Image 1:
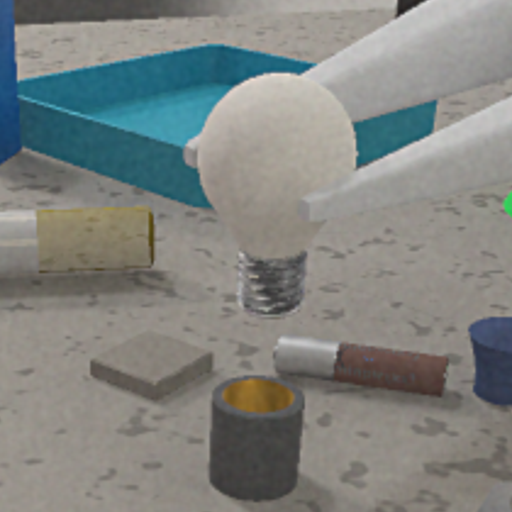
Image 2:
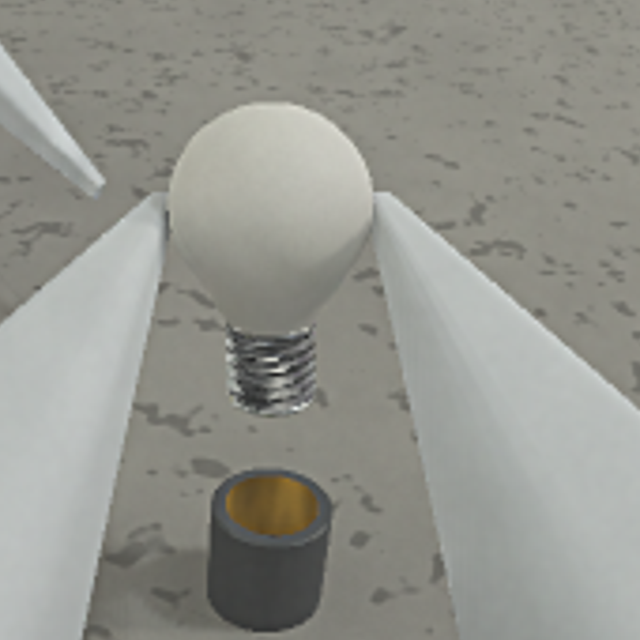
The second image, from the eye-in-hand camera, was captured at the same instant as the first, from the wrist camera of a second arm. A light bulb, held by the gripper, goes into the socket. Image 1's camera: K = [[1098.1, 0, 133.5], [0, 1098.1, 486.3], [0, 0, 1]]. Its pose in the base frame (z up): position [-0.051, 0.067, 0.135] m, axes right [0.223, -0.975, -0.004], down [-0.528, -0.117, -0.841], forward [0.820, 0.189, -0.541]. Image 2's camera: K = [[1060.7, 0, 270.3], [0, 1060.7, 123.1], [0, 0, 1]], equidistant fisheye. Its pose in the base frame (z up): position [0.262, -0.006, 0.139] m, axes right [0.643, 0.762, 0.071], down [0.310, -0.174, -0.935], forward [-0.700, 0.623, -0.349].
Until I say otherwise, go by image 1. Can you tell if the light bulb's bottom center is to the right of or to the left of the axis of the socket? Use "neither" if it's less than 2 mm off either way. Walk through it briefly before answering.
Bottom at (270, 303), socket at (258, 395)
Gap along the axis ≈ 22.3 mm
Pushed straight in, it lands at (264, 398)
Its miss has a component of 6.0 px right
Scale that way ≈ 4.6 px/mm
Offset = 6.0 / 4.6 = 1.3 mm
Final answer: neither
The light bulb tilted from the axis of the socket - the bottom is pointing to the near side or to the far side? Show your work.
If it were straight, the light bulb would be seen about 67° from end-on
It's seen about 60° from end-on
Its back end leans 67 - 60 = 7° to the near side, so its bottom points to the far side
Final answer: far side
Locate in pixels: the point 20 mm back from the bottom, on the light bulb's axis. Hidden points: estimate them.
(274, 213)
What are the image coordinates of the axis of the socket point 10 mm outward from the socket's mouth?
(260, 354)
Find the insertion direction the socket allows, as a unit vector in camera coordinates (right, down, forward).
[0.00, 0.84, 0.54]
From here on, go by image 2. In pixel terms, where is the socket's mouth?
(272, 504)
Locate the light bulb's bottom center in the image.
(270, 396)
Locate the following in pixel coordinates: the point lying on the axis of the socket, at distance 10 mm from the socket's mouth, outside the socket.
(276, 458)
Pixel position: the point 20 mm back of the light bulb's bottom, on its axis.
(270, 279)
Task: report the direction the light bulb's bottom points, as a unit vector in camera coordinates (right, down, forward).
[0.00, 0.97, 0.25]
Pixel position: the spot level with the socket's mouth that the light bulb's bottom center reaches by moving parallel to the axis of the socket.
(261, 504)
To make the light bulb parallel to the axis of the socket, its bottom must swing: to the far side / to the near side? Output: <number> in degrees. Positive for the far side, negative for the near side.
6
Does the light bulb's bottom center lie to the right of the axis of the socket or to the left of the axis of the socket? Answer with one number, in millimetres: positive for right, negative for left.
-1.9
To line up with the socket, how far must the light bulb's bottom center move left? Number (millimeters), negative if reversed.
-1.9
